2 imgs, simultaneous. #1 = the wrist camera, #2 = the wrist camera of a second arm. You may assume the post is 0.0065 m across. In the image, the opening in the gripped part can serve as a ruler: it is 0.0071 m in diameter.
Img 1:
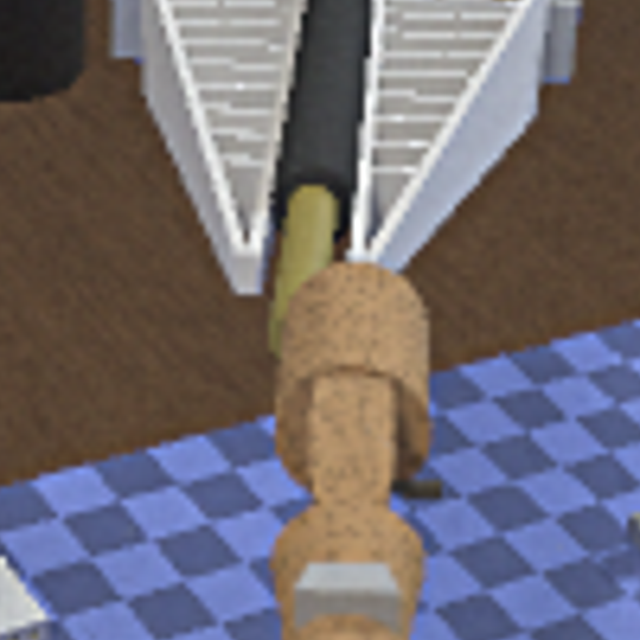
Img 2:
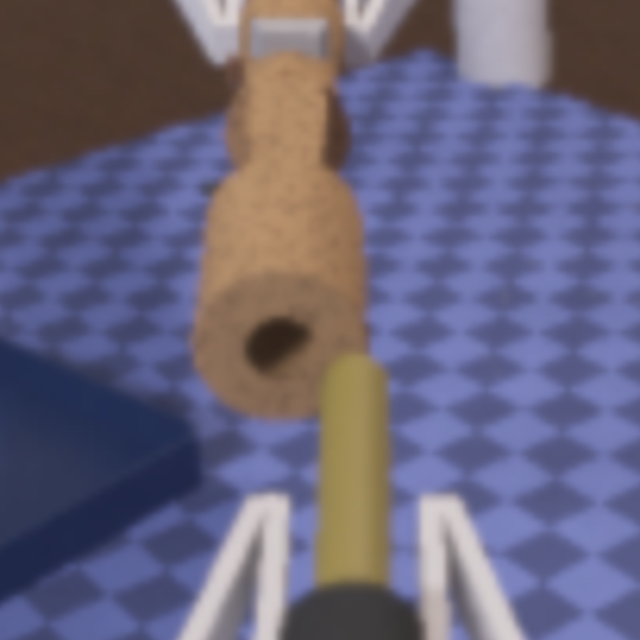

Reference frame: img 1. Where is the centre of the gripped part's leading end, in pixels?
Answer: (355, 329)
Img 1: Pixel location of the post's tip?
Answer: (295, 338)
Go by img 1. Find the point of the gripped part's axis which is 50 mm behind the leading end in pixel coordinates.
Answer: (347, 578)
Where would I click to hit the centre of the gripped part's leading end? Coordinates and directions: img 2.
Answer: (281, 349)
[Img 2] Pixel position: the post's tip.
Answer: (355, 383)
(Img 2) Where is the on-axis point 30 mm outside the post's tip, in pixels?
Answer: (357, 235)
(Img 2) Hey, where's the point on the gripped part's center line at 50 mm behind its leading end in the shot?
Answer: (288, 129)
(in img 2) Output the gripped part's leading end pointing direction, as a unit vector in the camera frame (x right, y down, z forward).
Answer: [0.02, 0.61, -0.79]
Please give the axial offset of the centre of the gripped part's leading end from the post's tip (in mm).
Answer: 1.8 mm
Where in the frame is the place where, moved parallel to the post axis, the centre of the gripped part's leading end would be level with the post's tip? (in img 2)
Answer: (280, 359)
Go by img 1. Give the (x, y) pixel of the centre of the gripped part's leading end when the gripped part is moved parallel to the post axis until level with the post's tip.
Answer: (356, 322)
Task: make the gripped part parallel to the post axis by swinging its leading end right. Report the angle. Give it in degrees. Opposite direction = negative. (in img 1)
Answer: 1
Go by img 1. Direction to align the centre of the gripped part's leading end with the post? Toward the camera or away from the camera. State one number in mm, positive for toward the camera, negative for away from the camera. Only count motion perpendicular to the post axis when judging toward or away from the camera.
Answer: -3.1
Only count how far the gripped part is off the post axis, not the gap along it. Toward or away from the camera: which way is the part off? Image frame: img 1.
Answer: Toward the camera
